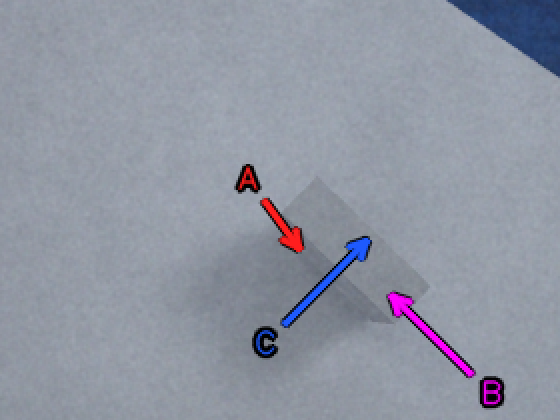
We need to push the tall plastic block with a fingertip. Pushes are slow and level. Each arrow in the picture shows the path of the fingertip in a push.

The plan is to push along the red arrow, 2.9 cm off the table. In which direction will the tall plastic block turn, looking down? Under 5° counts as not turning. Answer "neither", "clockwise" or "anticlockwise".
anticlockwise
